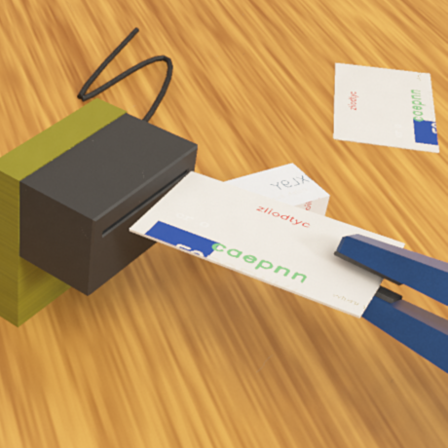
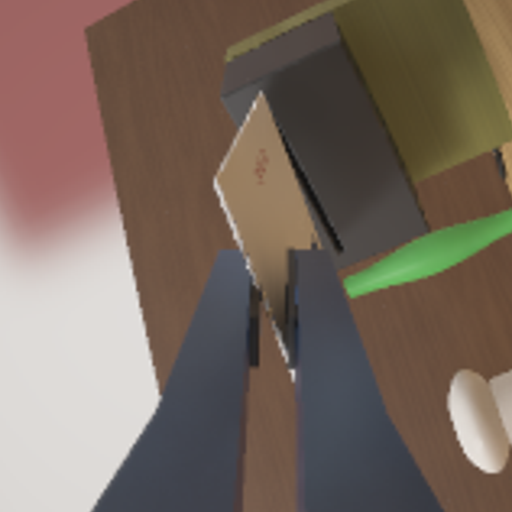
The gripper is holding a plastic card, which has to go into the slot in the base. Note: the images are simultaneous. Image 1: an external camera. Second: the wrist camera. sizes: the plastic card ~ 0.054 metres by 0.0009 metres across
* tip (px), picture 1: (161, 199)
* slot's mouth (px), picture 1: (147, 201)
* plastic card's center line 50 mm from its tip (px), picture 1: (284, 243)
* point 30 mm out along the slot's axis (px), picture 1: (212, 233)
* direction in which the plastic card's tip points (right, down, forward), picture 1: [-0.82, -0.34, 0.46]
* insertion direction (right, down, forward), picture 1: [-0.72, -0.43, 0.55]
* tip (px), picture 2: (294, 179)
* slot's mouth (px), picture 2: (303, 179)
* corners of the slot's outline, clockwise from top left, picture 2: (257, 102), (263, 99), (344, 249), (338, 252)
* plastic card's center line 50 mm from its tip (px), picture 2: (282, 242)
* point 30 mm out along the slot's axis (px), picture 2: (306, 227)
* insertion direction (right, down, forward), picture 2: [0.08, -0.52, 0.85]
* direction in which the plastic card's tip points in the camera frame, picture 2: [0.16, -0.39, 0.91]
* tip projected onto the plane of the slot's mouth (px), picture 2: (294, 172)
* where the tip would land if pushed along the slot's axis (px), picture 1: (152, 195)
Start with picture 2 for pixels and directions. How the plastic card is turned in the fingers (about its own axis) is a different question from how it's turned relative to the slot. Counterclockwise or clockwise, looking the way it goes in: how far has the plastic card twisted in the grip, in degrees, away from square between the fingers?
counterclockwise, 20.8 degrees
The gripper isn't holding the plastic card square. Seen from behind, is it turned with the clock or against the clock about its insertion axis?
It's turned against the clock.
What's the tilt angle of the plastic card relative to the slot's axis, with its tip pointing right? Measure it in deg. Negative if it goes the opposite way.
3.8
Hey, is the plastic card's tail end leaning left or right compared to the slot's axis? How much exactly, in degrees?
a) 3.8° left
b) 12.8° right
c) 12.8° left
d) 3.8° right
a
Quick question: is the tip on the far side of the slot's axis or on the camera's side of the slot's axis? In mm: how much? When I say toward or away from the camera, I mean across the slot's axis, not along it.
camera's side, 2.3 mm
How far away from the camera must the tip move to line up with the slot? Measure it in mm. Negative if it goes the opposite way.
2.3
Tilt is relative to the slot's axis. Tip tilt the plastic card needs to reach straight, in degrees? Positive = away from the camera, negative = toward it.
-8.2°
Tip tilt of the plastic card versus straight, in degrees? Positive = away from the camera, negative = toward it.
+8.2°
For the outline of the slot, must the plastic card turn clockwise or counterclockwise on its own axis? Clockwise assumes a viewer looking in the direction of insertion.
counterclockwise
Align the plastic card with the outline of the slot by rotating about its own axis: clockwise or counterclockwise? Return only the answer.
counterclockwise
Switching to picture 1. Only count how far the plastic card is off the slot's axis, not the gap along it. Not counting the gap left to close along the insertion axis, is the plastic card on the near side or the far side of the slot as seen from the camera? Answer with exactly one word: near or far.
far
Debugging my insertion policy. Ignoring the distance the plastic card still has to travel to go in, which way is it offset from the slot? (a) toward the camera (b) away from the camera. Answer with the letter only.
b
